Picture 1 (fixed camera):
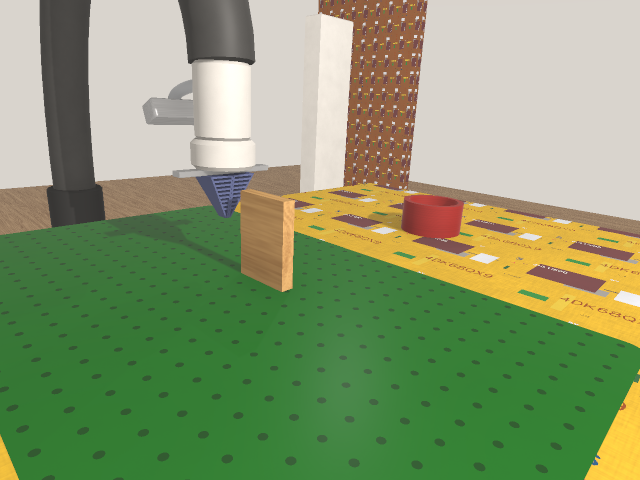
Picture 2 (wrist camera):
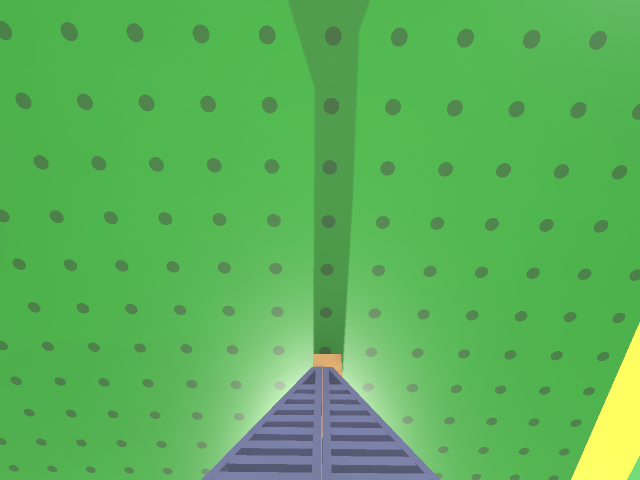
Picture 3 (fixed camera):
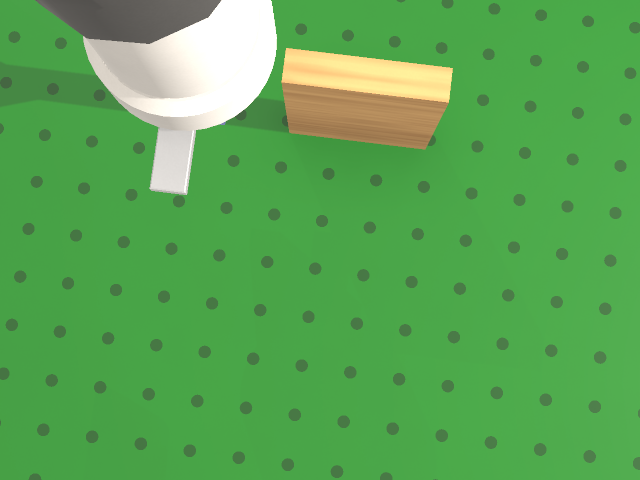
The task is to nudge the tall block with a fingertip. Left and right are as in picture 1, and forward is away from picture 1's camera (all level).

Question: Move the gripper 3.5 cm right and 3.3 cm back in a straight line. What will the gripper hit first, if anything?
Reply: The tall block
